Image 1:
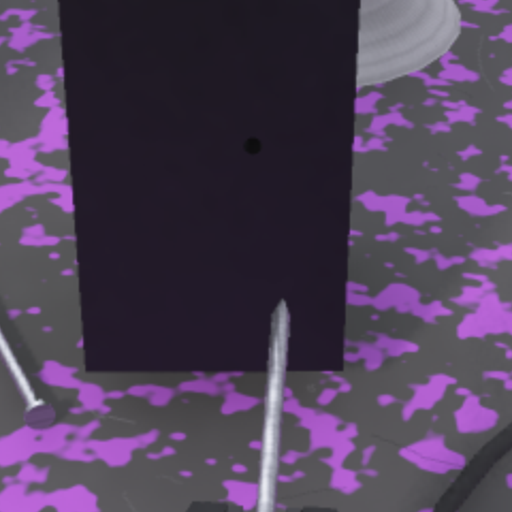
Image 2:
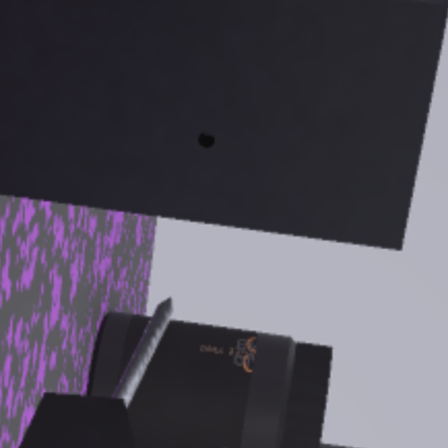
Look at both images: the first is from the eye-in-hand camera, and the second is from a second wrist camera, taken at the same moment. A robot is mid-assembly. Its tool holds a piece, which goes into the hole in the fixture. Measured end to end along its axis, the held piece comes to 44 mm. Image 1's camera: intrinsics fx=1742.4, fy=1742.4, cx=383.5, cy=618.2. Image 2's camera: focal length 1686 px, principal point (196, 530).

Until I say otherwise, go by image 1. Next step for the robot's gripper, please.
Tilt the piece's rear end 6° right and 5° closer to the camera, pivoting on its leading end. Shift the piece 2.1 mm left. Then push it straight in.
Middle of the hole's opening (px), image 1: (252, 146)
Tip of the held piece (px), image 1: (282, 299)
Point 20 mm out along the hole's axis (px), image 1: (258, 228)
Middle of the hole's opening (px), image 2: (206, 140)
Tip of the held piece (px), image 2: (170, 298)
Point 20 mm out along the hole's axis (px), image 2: (187, 216)
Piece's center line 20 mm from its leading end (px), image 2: (130, 380)
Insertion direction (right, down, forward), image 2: [0.12, -0.65, 0.75]
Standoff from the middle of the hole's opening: 35.6 mm
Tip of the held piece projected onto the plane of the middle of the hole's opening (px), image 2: (205, 154)
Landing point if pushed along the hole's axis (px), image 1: (269, 145)
